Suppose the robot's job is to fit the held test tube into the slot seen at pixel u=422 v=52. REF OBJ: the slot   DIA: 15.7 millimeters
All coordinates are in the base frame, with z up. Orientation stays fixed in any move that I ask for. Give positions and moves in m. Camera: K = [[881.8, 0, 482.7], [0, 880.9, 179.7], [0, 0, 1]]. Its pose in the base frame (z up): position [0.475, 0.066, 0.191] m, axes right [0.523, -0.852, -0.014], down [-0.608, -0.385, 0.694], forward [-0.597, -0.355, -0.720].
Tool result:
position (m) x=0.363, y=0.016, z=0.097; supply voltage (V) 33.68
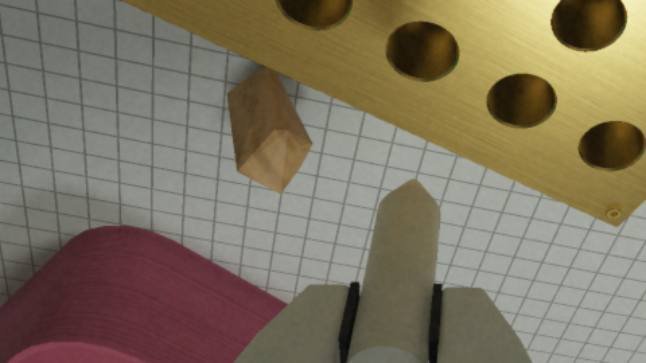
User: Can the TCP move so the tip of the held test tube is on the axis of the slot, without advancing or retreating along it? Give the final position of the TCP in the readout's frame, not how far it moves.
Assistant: x=0.372, y=0.021, z=0.097
